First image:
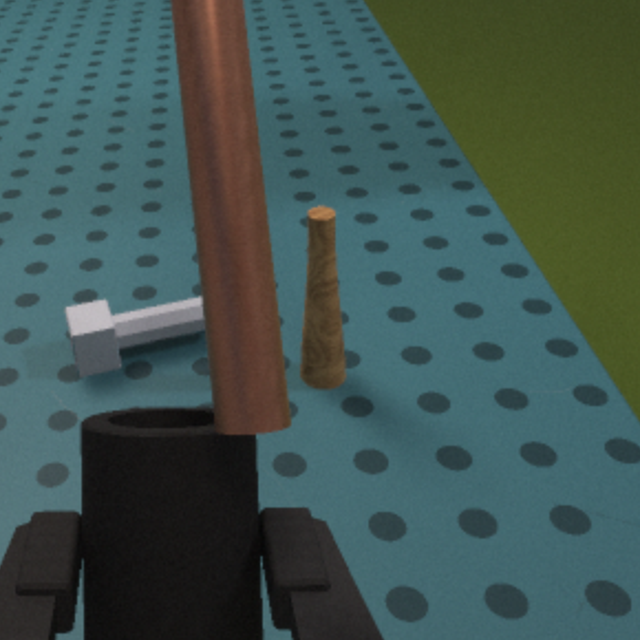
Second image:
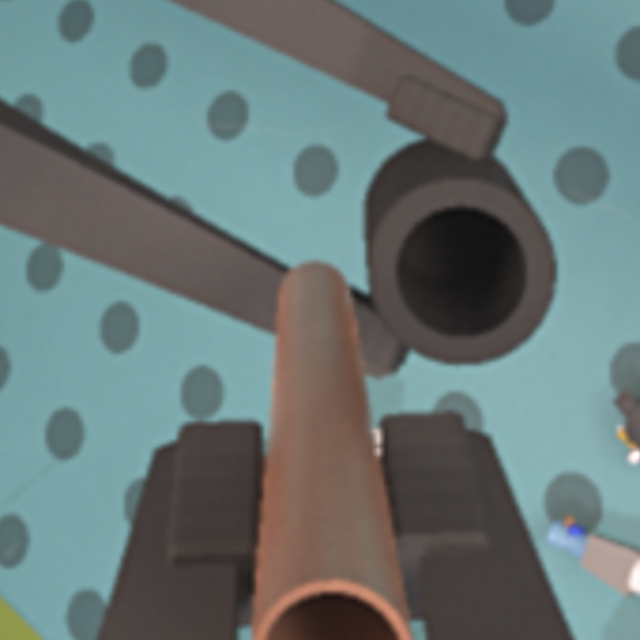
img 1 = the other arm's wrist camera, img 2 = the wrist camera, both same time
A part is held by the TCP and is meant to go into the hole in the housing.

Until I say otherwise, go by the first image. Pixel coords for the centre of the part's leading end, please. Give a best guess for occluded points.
[253, 427]
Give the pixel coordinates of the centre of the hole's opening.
[167, 418]
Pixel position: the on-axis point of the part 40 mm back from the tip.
[216, 91]
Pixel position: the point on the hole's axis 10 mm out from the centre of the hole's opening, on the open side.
[166, 343]
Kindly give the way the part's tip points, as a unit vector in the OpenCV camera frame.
[0.10, 0.99, -0.10]
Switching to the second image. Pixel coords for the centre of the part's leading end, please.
[314, 296]
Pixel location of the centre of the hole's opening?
[461, 271]
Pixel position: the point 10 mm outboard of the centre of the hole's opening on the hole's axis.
[468, 292]
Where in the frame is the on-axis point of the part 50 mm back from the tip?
[319, 400]
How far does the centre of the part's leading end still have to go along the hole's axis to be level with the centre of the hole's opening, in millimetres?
1.1 mm
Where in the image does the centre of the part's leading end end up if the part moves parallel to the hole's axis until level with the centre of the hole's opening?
[314, 294]
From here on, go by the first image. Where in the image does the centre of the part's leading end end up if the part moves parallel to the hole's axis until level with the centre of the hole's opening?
[253, 437]
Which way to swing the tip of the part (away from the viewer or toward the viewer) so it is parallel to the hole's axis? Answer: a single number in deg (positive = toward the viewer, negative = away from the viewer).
+0.4
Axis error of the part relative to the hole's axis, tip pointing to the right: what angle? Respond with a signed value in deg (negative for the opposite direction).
+4.3
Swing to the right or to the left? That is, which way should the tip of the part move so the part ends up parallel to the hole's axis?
left
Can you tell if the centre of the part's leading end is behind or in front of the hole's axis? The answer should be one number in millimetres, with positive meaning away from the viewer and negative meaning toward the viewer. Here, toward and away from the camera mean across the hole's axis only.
-15.0
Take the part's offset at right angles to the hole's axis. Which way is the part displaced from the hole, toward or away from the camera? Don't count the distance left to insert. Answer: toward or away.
toward
